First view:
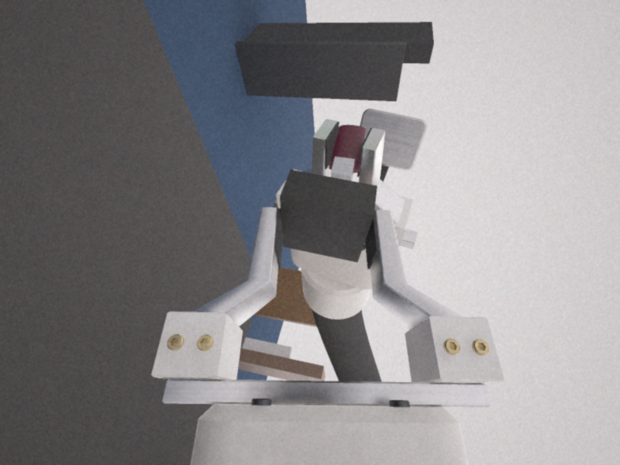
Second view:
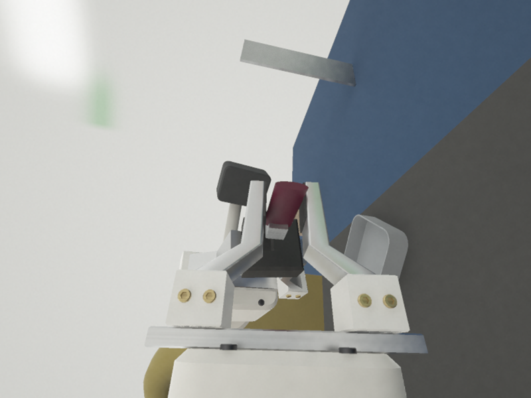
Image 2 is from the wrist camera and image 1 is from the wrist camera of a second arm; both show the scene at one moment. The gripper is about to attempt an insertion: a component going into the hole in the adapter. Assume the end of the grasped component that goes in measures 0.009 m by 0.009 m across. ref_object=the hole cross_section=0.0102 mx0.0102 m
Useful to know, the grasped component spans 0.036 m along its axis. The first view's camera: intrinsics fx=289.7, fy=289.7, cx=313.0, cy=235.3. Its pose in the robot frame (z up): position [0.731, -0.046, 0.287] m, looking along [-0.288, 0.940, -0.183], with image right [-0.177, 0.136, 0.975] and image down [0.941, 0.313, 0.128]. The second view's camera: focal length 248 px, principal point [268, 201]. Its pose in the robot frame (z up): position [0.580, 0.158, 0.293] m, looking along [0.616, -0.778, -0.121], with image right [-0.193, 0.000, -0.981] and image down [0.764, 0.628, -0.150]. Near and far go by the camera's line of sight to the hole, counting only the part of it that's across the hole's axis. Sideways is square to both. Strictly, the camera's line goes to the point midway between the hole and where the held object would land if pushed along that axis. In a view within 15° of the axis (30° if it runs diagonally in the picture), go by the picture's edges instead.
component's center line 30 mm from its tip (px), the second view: [288, 194]
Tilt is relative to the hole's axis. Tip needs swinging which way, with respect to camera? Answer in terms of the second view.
Away from the camera.
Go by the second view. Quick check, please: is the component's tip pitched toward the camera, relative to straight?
Yes
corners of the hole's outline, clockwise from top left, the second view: [255, 233], [272, 233], [274, 250], [255, 250]
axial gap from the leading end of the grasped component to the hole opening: 14.2 mm
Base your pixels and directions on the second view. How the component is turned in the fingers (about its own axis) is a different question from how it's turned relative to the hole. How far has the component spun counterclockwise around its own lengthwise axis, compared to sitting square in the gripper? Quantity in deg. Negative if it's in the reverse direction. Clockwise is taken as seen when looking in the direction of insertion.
+1
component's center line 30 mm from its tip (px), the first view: [350, 135]
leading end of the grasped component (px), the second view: [274, 231]
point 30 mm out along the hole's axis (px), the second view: [275, 216]
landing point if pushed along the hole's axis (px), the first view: [335, 204]
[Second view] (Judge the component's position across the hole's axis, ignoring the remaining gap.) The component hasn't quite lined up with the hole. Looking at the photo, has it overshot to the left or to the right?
It has overshot to the right.
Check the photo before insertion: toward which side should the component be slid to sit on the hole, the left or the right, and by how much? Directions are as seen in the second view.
The left, 2.4 mm
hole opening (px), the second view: [264, 241]
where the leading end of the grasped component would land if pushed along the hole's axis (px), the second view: [269, 242]
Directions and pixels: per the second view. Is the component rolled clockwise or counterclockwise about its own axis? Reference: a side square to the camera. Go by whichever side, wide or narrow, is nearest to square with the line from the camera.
counterclockwise
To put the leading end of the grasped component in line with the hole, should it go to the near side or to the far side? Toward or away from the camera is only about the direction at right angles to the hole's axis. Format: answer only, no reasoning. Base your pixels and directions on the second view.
near side
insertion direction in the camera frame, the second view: [-0.18, 0.51, 0.84]
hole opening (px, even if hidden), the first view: [341, 205]
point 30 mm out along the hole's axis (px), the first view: [351, 160]
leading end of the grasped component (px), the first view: [340, 181]
